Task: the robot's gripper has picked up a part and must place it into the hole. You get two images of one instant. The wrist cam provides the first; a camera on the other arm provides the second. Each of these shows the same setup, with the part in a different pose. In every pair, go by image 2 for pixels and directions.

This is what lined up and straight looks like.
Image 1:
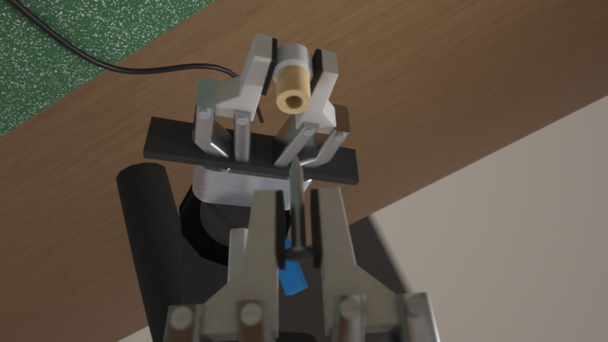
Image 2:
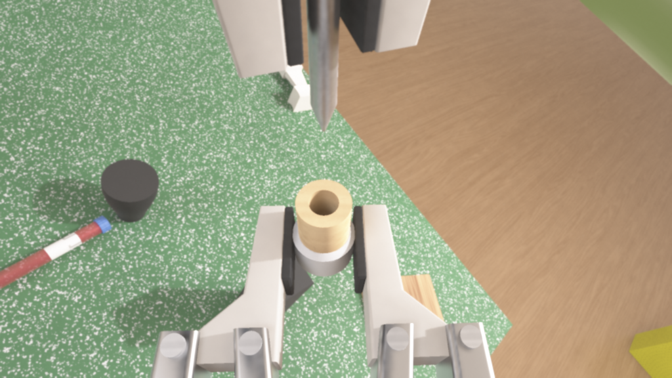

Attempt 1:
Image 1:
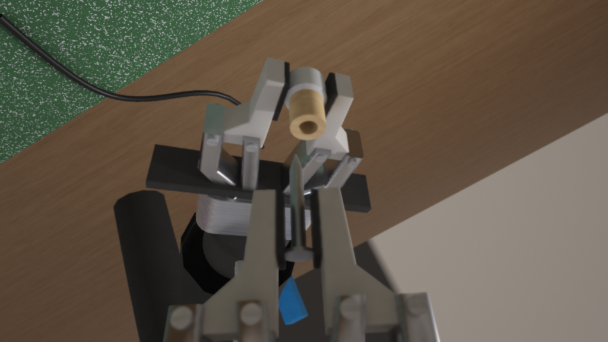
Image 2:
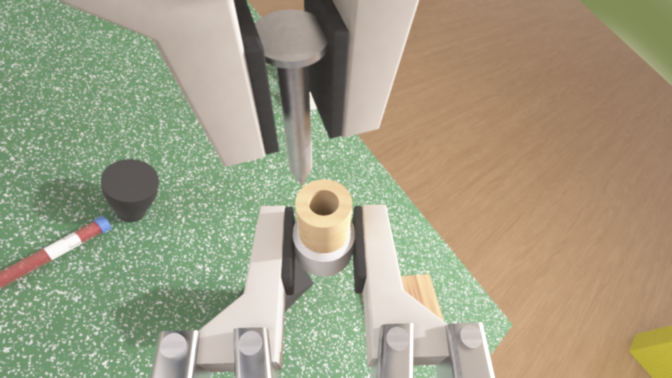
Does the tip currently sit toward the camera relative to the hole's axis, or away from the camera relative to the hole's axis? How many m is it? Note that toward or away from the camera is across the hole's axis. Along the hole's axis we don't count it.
Toward, 0.0022 m
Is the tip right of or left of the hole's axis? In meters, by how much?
Left, 0.0042 m
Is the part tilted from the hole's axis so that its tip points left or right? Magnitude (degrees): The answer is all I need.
0 deg
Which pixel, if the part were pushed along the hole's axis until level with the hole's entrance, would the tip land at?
(304, 212)
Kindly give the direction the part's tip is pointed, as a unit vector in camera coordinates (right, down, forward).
[-0.05, 0.51, 0.86]

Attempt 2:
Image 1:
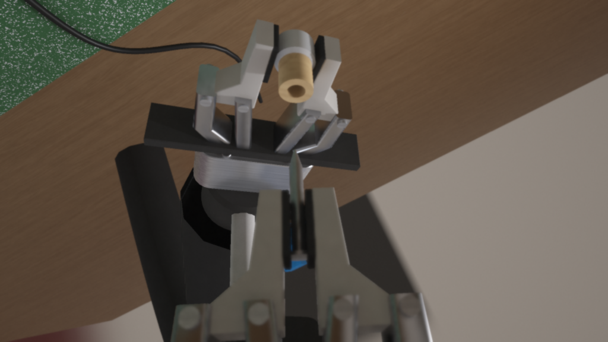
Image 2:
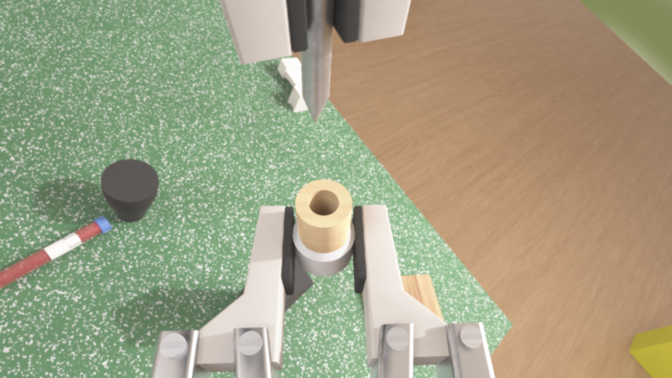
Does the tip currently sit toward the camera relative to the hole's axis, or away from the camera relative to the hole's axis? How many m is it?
Away, 0.0002 m
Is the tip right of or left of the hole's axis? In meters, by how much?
Left, 0.0014 m
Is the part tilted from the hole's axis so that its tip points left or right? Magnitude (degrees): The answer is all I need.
Left, 1 deg
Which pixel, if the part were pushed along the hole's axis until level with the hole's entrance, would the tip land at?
(317, 201)
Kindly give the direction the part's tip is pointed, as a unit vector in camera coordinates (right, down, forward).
[-0.07, 0.51, 0.86]
